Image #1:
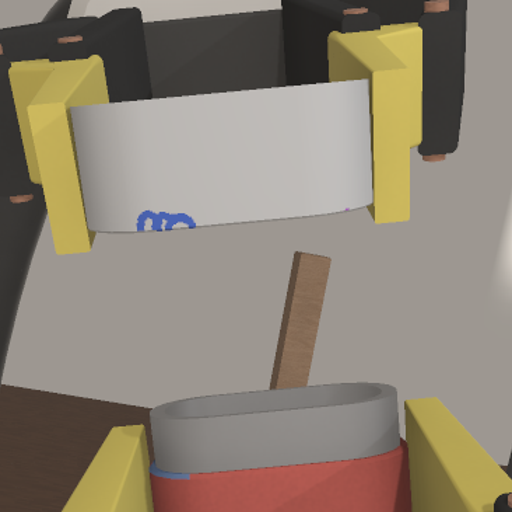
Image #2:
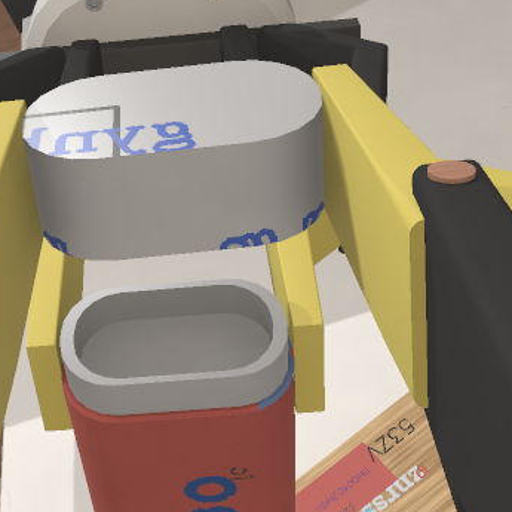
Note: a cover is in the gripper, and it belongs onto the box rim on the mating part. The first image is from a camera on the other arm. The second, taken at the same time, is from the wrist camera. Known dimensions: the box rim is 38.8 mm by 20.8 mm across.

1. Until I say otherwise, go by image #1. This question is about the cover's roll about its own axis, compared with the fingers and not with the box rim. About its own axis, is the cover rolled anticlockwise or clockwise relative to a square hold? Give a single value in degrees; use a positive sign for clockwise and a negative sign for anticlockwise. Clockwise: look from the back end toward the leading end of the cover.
1
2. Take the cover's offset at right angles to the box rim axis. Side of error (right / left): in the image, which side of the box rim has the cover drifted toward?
Left
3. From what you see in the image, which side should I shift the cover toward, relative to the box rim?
The right
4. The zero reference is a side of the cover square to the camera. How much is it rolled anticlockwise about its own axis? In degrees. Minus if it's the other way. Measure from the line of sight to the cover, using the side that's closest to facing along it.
-1
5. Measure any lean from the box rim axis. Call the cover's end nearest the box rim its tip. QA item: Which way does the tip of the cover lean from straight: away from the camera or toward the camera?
The tip leans 10° away from the camera.
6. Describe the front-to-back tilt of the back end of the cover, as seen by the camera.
Leaning toward the camera
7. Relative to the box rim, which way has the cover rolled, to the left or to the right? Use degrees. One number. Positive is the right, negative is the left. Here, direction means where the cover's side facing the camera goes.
1
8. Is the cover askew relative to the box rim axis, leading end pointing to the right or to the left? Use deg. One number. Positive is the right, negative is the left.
0
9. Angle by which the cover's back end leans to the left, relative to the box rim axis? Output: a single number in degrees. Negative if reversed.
0
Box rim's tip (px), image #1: (272, 399)
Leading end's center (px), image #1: (230, 213)
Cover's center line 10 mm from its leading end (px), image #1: (223, 144)
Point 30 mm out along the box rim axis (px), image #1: (254, 204)
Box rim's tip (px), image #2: (172, 329)
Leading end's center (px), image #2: (181, 204)
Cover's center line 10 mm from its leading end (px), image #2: (174, 148)
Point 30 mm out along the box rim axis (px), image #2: (156, 202)
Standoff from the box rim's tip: 29.0 mm
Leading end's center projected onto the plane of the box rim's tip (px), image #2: (194, 327)
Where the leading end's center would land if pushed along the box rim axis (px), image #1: (248, 402)
